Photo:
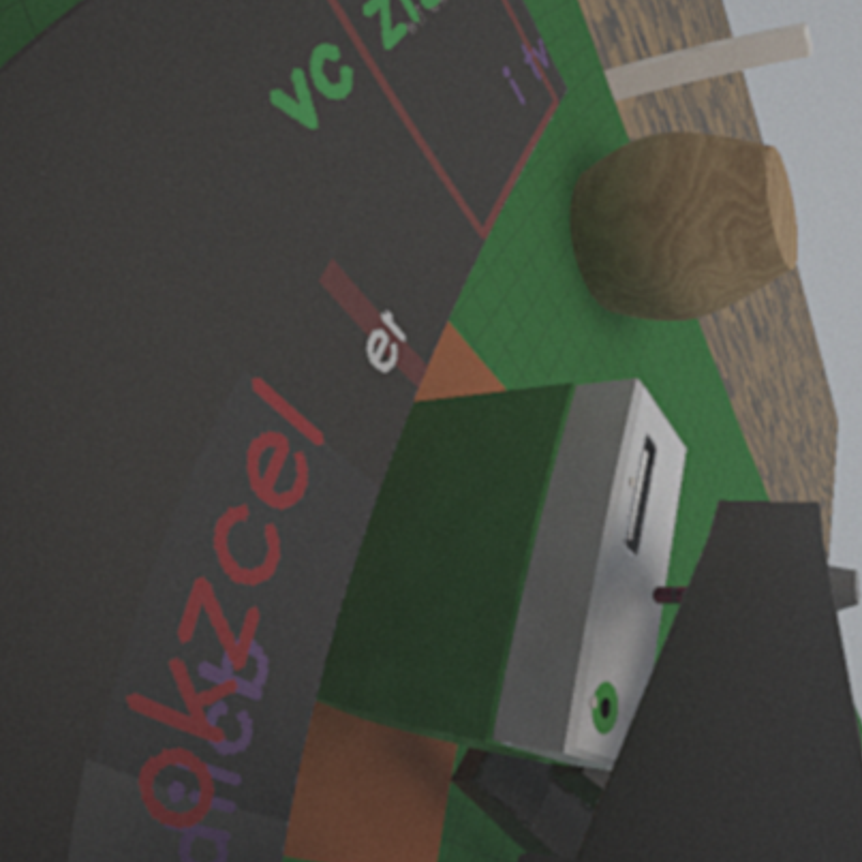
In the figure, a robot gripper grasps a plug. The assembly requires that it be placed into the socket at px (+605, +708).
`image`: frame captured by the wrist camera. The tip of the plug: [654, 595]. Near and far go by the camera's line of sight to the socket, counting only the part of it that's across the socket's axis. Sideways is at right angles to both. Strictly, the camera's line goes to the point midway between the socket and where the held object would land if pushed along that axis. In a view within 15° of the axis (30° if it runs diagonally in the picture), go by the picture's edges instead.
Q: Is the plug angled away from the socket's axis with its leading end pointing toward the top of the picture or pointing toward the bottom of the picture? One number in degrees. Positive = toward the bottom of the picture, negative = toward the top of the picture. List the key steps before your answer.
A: Leading end at [654, 595]
30 mm back along its center line: [806, 590]
If it were straight, that would be at [805, 593]
The difference has a component of 3.3 px toward the top of the picture
At about 5.37 px/mm, that's 3.3 / 5.37 = 0.6 mm
Its tail end leans asin(0.6 / 30) = 1° that way, so its leading end points toward the bottom of the picture
Answer: 1
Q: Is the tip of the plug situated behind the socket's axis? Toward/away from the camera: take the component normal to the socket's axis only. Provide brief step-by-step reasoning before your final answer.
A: Leading end at [654, 595], socket at [605, 708]
Gap along the axis ≈ 1.4 mm
Pushed straight in, it lands at [648, 595]
Its miss has a component of 39.6 px away from the viewer
Scale that way ≈ 2.49 px/mm
Offset = 39.6 / 2.49 = 15.9 mm
Answer: yes
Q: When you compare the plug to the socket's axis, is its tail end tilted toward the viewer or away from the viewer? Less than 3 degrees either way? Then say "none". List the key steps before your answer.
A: Leading end at [654, 595]
30 mm back along its center line: [806, 590]
If it were straight, that would be at [805, 593]
The difference has a component of 0.9 px away from the viewer
At about 1.29 px/mm, that's 0.9 / 1.29 = 0.7 mm
Its tail end leans asin(0.7 / 30) = 1° that way, so its leading end points toward the viewer
Answer: none
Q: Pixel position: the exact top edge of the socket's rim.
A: [605, 696]
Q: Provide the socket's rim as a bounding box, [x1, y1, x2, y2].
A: [599, 697, 610, 718]
